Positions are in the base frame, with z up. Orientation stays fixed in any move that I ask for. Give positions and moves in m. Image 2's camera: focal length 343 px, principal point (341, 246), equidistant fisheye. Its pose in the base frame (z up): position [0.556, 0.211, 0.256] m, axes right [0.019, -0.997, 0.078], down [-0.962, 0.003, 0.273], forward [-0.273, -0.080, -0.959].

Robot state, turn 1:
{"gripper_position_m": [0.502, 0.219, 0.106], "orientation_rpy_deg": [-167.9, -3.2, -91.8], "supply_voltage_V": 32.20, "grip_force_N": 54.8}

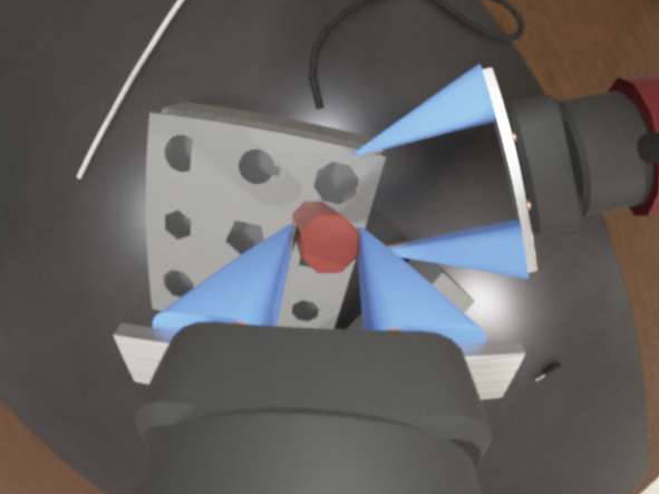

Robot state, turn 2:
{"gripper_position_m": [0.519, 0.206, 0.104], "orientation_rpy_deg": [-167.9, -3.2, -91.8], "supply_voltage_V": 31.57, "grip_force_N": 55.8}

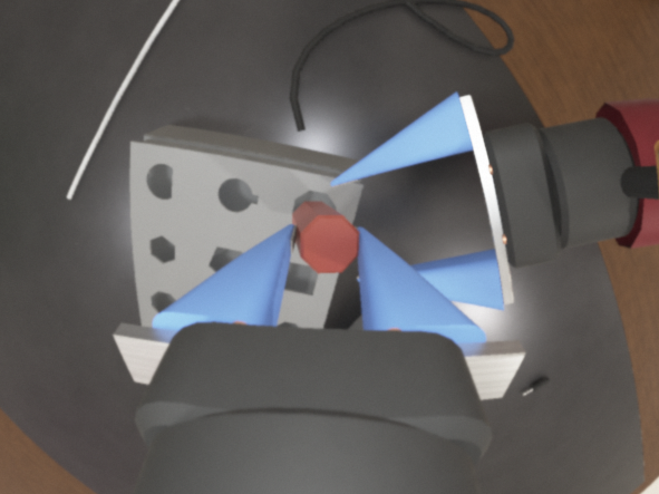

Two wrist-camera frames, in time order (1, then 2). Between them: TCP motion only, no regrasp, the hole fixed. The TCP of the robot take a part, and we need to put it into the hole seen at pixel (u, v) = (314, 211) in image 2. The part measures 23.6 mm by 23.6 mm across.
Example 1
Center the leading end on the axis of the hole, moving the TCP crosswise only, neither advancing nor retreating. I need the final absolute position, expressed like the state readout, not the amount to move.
[0.519, 0.206, 0.104]
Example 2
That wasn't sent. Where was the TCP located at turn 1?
[0.502, 0.219, 0.106]
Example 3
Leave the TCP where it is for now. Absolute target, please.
[0.519, 0.206, 0.104]
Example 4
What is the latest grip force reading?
55.8 N
